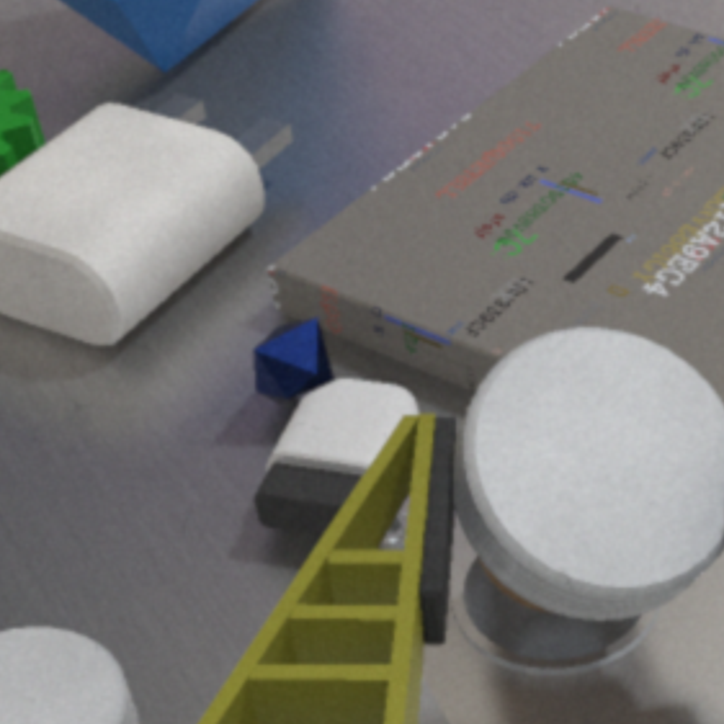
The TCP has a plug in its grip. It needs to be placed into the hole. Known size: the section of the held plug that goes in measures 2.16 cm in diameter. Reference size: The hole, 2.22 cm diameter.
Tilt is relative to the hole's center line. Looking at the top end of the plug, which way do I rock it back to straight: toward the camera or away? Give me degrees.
Away from the camera, 25°

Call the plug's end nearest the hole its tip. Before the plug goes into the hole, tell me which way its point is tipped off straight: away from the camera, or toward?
Away

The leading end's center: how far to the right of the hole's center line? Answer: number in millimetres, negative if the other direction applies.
0

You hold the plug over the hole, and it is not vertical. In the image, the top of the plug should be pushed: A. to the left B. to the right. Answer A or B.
A

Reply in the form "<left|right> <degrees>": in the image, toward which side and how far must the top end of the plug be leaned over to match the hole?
left 16
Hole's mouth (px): (556, 587)
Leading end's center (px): (553, 534)
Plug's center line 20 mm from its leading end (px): (601, 469)
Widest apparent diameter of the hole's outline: 186 px
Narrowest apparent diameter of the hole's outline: 136 px
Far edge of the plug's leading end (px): (558, 459)
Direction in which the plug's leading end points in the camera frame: [-0.28, 0.37, 0.89]
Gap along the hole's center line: 9 mm
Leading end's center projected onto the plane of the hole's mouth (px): (556, 587)
